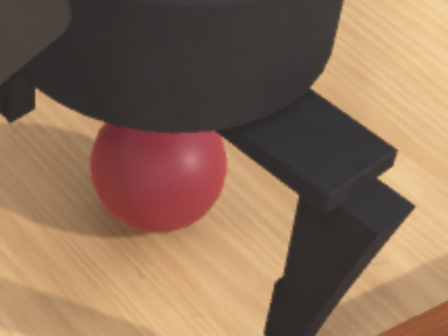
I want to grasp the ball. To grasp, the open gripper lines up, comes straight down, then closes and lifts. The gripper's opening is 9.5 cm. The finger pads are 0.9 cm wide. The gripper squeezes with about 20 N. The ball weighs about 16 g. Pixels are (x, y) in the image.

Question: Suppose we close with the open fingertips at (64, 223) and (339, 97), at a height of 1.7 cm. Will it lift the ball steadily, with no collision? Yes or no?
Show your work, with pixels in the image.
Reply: Way in: clear.
The fingers overlap it by 2.0 cm from their tips.
Width at the pads: 3.6 cm
Once gripped, the pads press on it about 5° from head-on.
Weight: about 16 g
Center of mass: (158, 164), 0.4 cm horizontally from the middle of where it's gripped
The pads can hold that.
Answer: Yes
